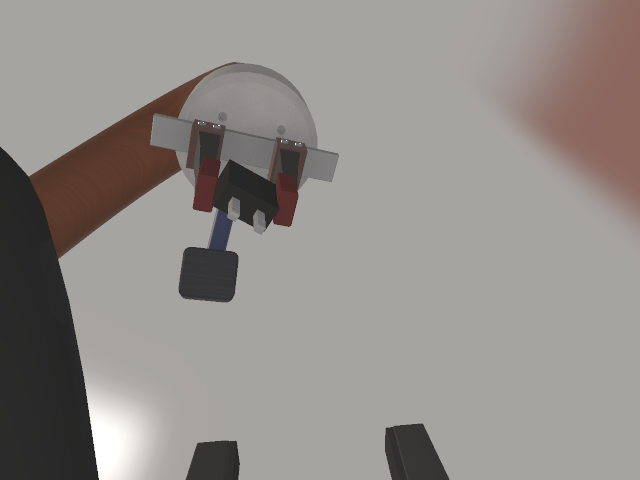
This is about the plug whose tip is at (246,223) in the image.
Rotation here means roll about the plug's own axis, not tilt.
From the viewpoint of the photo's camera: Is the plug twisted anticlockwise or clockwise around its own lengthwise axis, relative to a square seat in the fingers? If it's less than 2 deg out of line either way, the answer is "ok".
Clockwise
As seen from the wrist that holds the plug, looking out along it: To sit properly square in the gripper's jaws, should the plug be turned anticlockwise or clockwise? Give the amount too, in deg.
19 deg clockwise
